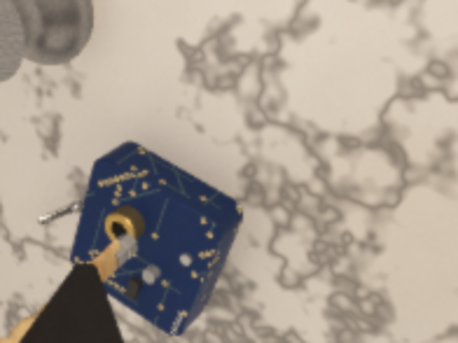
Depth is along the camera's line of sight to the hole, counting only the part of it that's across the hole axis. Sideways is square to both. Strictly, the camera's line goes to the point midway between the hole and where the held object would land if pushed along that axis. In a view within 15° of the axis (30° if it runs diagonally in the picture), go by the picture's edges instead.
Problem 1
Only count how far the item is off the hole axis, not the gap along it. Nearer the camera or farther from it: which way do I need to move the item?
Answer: Farther from it.
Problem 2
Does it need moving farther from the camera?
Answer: Yes.
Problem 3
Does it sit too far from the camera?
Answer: No.
